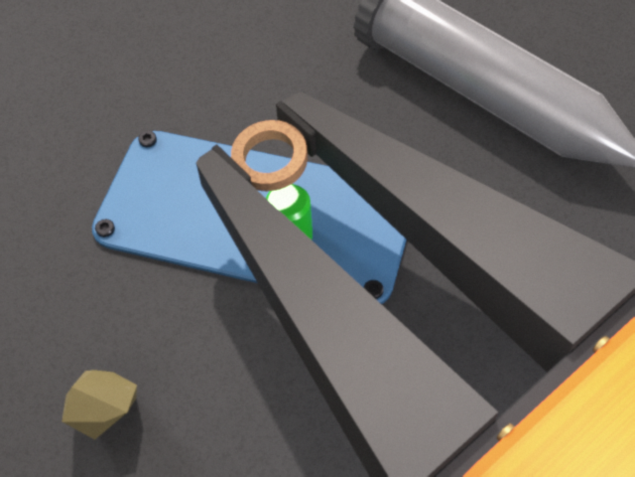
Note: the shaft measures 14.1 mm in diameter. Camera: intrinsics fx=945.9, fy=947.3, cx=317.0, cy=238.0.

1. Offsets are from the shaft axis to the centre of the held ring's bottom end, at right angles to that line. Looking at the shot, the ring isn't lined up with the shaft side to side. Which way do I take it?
Right
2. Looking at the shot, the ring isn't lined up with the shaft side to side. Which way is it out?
Left
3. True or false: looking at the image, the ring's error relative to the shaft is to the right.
False
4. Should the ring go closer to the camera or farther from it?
Closer
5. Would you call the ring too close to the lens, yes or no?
No
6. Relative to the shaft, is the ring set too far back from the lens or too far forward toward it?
Too far back from the lens, 9.4 mm.
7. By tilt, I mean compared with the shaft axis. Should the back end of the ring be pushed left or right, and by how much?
Right, 4°
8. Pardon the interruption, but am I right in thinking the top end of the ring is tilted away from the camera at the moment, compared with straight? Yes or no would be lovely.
No
